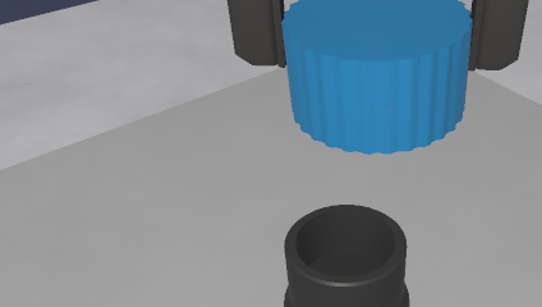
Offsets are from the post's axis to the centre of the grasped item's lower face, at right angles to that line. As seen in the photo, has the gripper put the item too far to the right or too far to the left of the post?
It has put it too far to the right.
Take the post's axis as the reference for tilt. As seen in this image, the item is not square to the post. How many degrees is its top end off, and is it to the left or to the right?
2 degrees, to the left
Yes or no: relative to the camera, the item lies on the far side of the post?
Yes
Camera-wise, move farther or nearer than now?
Nearer
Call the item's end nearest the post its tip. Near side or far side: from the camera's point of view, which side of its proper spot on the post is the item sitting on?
Far side
